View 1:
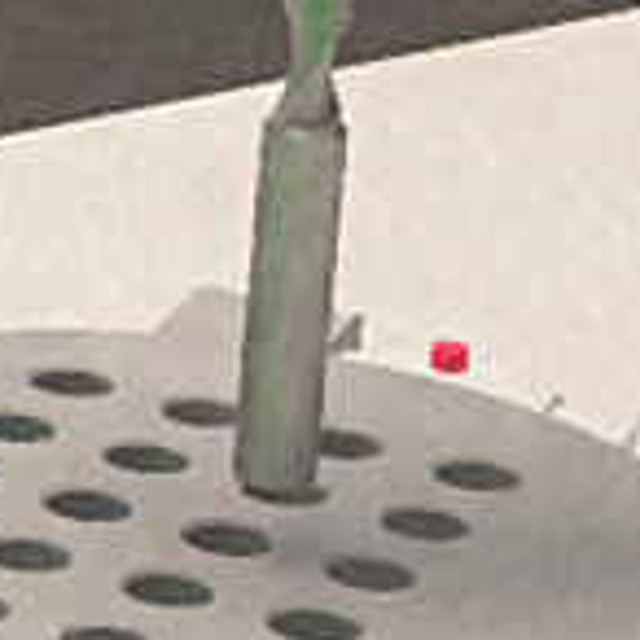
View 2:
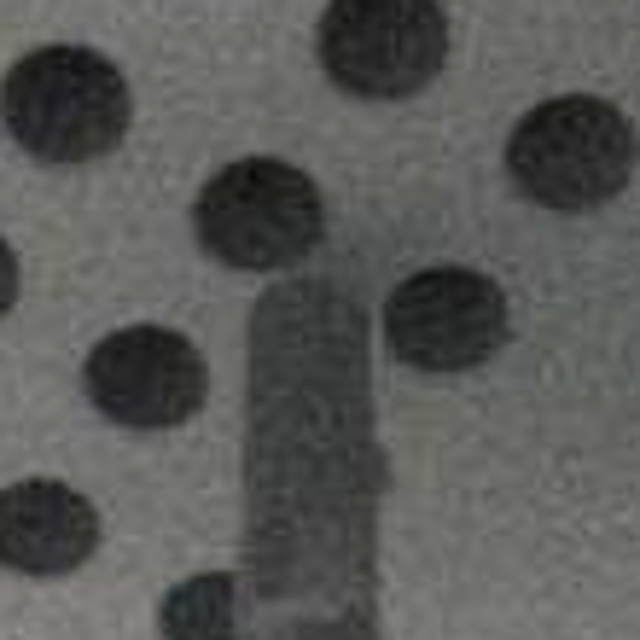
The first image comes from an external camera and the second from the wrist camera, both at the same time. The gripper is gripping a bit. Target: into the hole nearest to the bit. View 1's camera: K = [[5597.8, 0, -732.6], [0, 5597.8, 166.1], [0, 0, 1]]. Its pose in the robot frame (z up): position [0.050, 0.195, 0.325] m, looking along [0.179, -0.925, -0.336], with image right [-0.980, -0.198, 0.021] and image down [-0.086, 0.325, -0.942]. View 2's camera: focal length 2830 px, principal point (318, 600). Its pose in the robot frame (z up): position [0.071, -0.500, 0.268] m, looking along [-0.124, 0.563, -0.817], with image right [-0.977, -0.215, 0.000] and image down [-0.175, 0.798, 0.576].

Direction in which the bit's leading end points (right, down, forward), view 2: [0.00, -0.58, 0.82]
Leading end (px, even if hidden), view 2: (308, 322)
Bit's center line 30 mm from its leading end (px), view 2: (307, 547)
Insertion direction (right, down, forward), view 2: [0.00, -0.58, 0.82]
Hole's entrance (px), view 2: (260, 219)
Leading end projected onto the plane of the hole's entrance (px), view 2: (309, 267)
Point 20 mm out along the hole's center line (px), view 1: (242, 372)
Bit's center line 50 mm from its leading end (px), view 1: (311, 59)
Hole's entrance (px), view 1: (228, 536)
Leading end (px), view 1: (273, 481)
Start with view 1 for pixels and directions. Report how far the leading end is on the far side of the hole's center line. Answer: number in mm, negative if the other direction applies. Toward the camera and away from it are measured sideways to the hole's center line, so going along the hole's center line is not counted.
-3
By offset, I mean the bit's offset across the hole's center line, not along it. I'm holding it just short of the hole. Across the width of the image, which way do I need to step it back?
To the left.
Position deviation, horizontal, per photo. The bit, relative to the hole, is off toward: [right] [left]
Right
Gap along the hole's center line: 9 mm
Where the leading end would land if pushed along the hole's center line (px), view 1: (267, 551)
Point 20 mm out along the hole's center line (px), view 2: (255, 351)
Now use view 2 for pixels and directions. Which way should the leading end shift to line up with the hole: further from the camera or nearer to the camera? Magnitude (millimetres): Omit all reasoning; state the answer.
Nearer, 4 mm
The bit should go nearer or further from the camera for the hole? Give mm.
Nearer, 4 mm.
